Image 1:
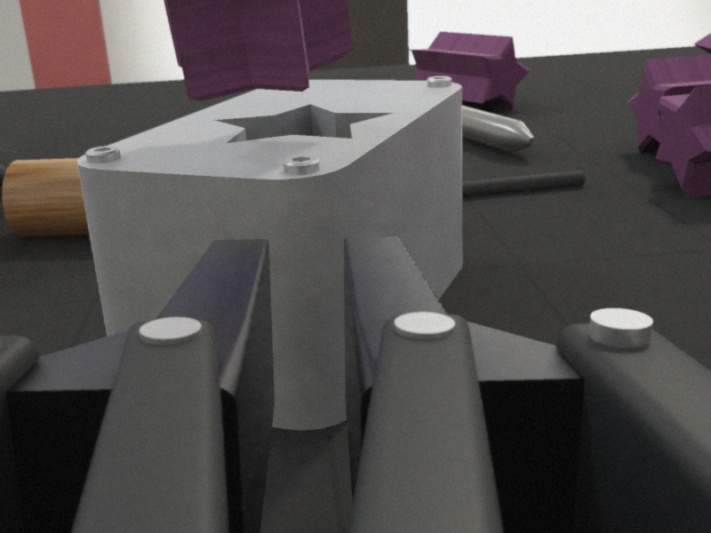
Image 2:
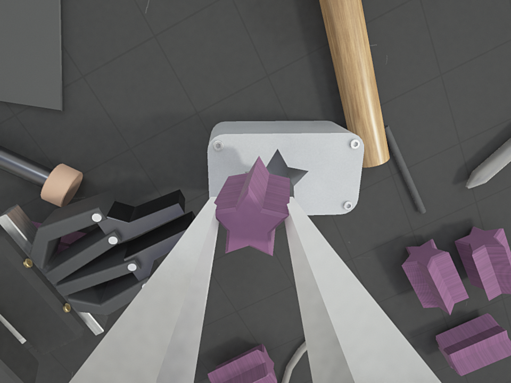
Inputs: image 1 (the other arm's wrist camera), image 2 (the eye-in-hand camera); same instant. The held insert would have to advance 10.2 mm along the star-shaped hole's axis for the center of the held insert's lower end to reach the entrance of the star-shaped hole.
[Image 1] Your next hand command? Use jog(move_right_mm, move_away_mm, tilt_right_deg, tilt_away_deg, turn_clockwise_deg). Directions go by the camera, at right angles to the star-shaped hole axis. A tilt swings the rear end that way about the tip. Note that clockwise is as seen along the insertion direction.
jog(5.7, 8.4, 4, 9, 0)
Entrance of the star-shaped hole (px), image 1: (299, 122)
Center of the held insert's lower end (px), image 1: (261, 73)
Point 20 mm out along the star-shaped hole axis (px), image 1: (290, 5)
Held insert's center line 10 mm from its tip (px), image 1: (251, 12)
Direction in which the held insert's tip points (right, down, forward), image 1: [0.11, 0.86, 0.50]
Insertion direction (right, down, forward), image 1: [0.05, 0.93, 0.36]
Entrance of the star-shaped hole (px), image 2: (276, 181)
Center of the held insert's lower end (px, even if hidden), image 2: (258, 185)
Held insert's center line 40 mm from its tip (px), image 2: (249, 220)
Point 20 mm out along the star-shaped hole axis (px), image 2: (282, 195)
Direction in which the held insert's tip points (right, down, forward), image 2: [0.11, -0.35, 0.93]
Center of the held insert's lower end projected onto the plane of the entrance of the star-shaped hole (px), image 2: (257, 179)
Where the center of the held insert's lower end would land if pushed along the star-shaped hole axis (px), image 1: (266, 135)
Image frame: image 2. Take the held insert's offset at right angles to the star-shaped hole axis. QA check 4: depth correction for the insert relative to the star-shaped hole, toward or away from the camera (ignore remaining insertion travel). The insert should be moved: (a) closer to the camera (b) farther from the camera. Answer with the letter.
b
